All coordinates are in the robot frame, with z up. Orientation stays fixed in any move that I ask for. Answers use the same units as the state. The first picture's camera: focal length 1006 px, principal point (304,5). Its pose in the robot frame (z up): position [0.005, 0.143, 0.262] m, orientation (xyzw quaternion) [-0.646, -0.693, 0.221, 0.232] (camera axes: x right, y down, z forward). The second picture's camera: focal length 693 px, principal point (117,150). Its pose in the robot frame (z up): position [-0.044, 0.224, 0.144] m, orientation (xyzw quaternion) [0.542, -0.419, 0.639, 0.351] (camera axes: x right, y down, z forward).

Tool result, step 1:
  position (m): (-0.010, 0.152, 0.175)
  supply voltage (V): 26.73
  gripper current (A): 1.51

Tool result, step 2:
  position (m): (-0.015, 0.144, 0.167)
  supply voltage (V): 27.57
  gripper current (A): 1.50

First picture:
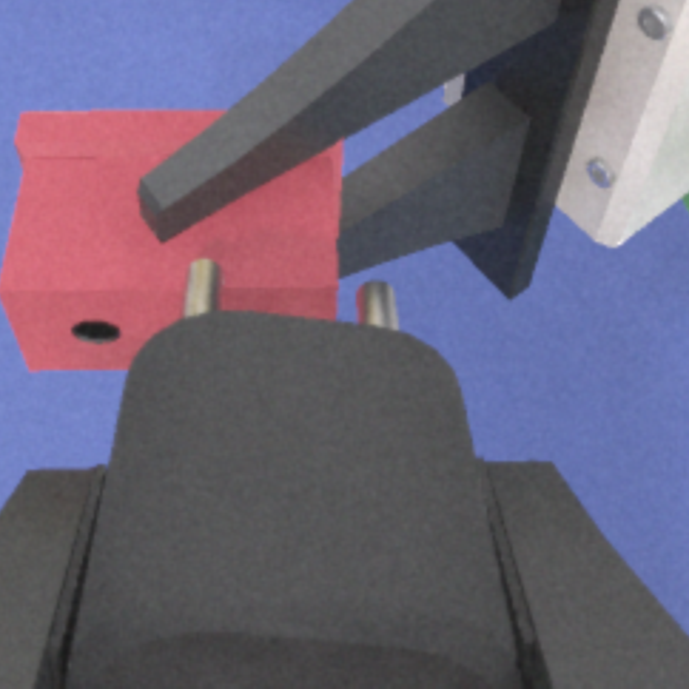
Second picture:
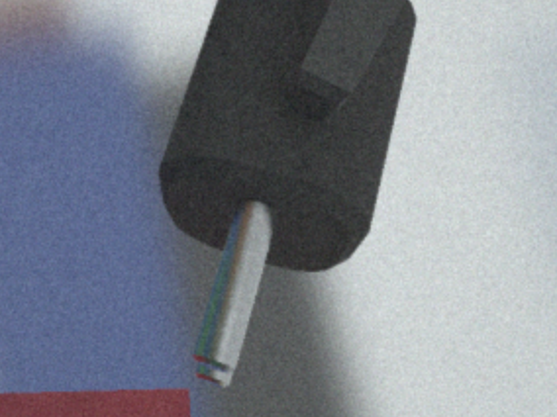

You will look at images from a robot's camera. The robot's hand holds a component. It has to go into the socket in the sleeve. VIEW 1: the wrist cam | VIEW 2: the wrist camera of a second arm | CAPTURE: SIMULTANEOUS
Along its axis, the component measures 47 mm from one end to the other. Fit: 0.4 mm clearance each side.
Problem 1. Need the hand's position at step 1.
(-0.010, 0.152, 0.175)
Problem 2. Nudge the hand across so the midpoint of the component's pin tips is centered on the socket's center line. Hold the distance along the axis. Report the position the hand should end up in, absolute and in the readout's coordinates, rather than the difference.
(-0.012, 0.131, 0.154)
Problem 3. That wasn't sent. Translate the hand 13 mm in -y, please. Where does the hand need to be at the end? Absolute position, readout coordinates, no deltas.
(-0.015, 0.131, 0.167)
